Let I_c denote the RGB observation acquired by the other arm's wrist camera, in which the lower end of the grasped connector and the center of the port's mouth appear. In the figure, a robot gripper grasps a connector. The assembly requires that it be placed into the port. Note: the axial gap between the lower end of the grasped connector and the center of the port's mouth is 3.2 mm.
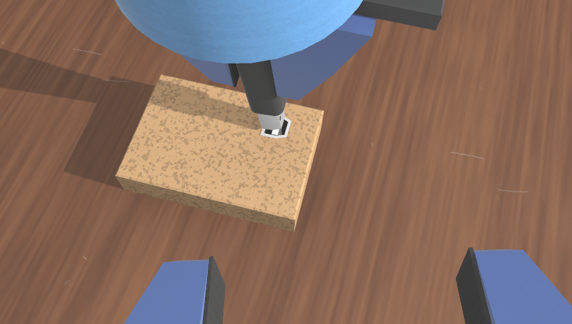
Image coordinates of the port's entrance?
(276, 126)
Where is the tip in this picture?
(273, 121)
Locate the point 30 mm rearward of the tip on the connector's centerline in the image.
(260, 70)
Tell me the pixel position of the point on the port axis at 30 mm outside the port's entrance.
(276, 79)
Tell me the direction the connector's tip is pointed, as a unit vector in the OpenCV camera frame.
[0.12, 0.47, 0.87]
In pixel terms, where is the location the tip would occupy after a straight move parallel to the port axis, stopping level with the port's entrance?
(274, 125)
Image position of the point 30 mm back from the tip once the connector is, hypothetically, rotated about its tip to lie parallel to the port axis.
(273, 72)
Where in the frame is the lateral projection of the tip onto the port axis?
(276, 121)
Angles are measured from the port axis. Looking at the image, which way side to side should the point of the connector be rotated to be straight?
Left
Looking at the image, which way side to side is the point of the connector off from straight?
Right
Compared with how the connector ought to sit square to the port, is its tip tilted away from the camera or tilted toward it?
Toward it
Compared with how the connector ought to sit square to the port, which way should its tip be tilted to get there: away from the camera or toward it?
Away from the camera
